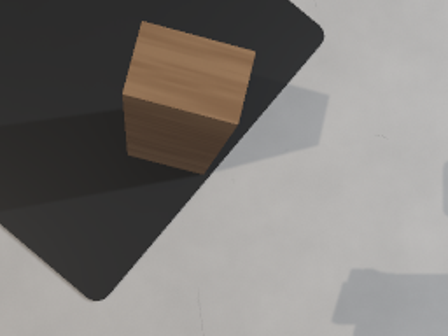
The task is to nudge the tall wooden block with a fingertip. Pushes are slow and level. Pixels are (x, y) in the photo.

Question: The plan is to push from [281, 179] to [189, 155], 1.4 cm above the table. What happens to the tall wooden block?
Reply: It slides, and turns clockwise by about 30° (seen from above).
